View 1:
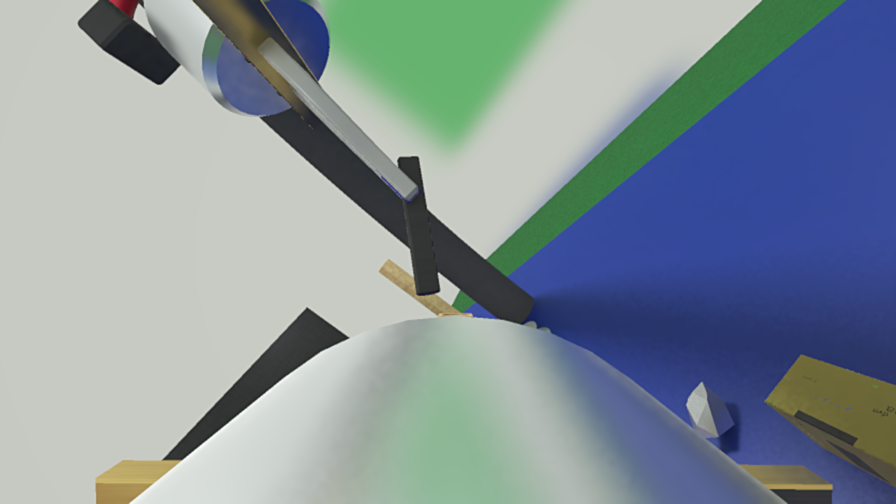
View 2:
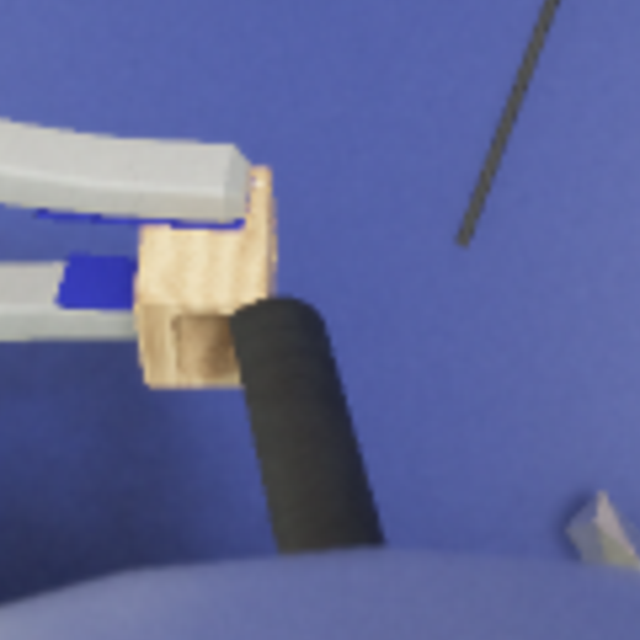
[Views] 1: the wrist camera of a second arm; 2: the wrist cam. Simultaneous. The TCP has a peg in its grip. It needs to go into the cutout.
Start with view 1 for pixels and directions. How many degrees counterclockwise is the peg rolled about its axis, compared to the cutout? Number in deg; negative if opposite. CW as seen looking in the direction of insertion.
16
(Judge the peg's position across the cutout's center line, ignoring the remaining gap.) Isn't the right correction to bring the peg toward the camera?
Yes
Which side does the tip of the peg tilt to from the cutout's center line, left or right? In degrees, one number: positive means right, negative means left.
9
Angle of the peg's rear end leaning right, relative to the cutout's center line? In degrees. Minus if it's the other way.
-9
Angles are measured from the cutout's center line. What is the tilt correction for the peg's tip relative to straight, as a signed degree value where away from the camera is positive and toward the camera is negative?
+11°
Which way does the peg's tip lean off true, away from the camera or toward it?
Toward
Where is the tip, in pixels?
(428, 293)
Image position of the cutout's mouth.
(455, 314)
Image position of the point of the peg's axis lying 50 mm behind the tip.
(415, 204)
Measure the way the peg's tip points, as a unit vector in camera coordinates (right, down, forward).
[0.16, 0.95, -0.27]
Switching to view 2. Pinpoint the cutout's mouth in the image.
(204, 345)
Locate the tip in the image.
(271, 336)
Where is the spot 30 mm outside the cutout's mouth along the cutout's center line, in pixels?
(192, 551)
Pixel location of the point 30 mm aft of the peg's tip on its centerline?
(316, 524)
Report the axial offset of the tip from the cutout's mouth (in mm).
10 mm
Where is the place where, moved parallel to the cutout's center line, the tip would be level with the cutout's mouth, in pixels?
(273, 270)
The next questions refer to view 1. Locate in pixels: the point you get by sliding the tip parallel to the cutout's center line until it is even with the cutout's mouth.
(428, 313)
